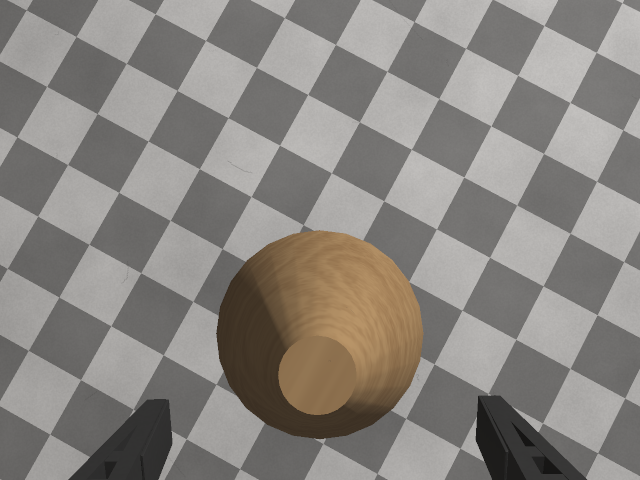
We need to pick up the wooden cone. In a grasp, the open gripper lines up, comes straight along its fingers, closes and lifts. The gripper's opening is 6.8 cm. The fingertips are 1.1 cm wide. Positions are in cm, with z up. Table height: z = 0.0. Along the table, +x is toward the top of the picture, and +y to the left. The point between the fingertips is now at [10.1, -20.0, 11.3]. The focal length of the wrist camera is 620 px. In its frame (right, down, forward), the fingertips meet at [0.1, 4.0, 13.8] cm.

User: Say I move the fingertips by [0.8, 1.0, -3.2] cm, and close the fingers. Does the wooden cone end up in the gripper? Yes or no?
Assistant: Yes
